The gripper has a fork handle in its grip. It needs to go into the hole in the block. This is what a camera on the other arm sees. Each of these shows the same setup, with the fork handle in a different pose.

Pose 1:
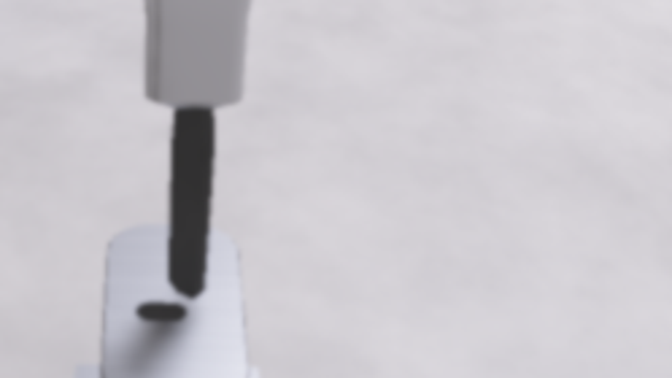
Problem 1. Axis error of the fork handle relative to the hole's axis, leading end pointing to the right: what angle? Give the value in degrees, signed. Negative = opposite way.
0

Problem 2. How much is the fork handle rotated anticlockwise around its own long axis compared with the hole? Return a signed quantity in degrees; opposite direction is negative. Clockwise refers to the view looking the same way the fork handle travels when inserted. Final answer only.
-30

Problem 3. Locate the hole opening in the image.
(161, 311)

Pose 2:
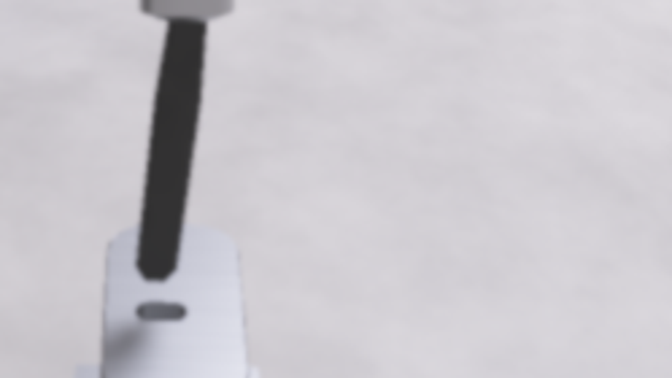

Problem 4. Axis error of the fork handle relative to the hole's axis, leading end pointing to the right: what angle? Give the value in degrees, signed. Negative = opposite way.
-4

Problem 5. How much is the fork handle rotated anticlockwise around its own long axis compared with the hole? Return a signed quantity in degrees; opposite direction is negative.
0

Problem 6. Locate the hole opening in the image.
(161, 311)

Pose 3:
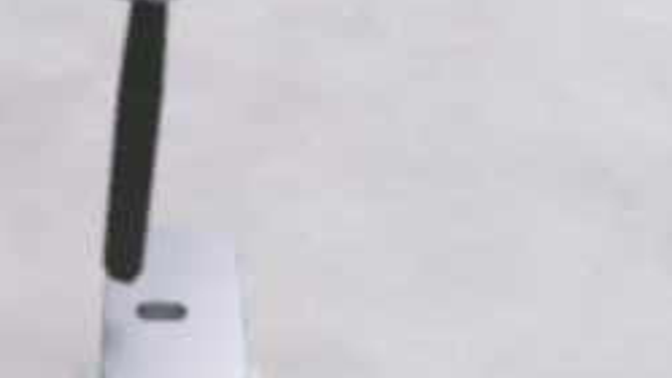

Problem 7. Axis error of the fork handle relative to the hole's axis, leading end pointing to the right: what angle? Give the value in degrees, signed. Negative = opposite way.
-4

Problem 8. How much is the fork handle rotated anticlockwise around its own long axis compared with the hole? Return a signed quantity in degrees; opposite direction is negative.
-17

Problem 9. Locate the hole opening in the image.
(161, 311)

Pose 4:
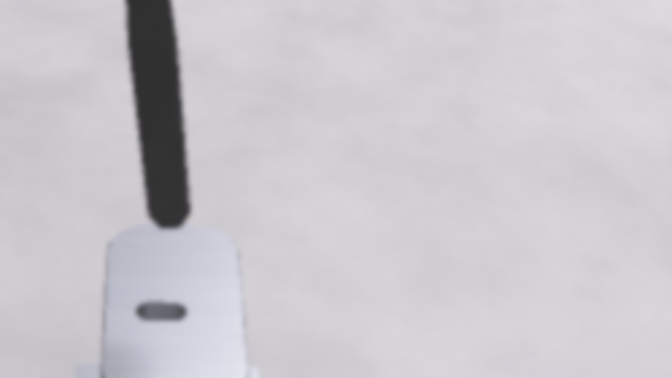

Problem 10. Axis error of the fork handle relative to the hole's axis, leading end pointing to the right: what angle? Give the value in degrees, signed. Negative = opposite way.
+5

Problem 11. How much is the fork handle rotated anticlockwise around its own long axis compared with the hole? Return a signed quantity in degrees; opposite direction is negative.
0

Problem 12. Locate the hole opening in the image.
(161, 311)

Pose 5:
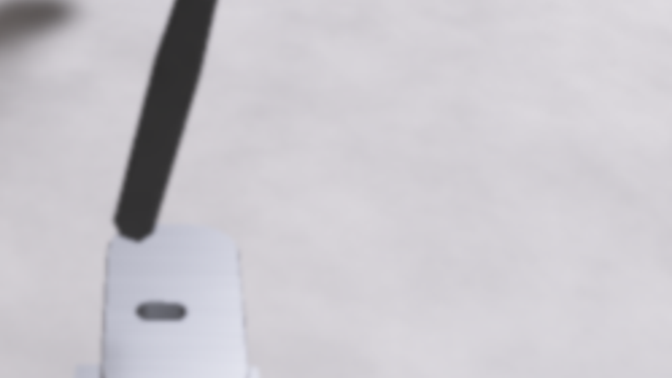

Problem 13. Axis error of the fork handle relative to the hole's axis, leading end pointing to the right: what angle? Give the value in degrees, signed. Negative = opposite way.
-10

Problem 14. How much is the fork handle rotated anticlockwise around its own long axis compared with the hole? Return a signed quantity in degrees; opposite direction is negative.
-15

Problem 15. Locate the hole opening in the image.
(161, 311)

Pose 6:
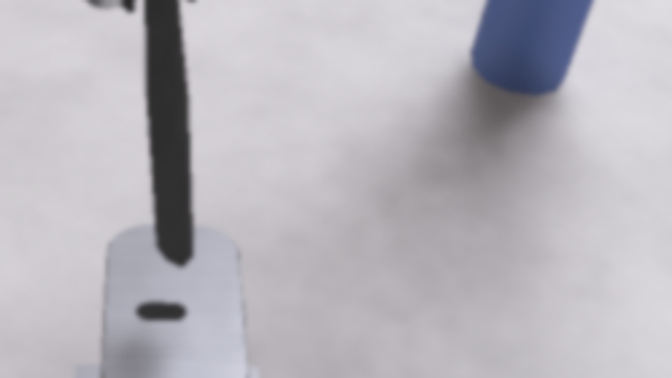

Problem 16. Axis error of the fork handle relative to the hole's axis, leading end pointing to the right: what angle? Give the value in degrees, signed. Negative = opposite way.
+3

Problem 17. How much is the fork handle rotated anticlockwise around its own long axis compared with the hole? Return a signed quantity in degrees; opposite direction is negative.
-36

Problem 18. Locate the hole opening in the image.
(161, 311)

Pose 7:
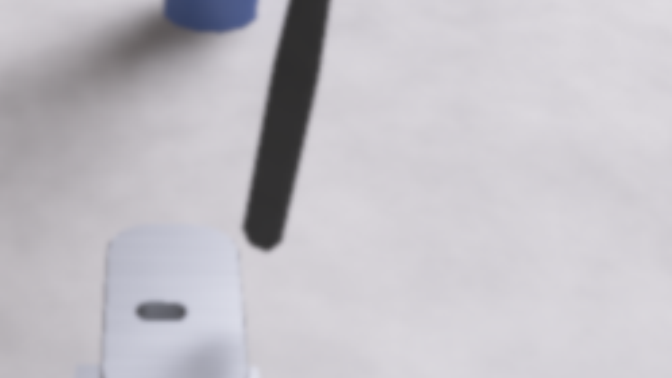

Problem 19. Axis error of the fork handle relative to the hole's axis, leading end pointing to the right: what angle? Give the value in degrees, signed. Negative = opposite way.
-4

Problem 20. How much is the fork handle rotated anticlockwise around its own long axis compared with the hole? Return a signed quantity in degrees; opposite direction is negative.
-28

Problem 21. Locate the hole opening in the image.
(161, 311)

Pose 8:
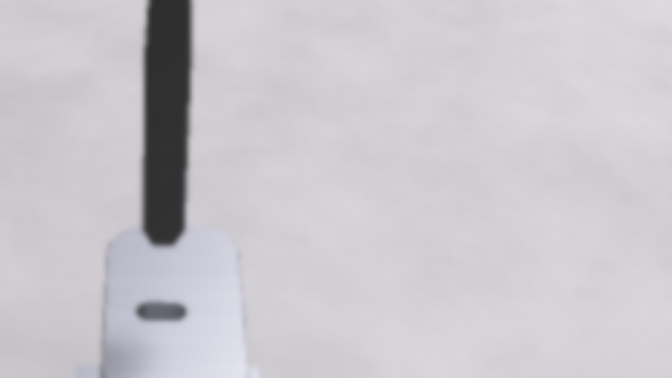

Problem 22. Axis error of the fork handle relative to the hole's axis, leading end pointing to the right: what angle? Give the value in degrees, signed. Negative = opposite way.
0

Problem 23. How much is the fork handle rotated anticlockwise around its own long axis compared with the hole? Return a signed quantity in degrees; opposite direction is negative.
0

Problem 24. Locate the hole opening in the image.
(161, 311)
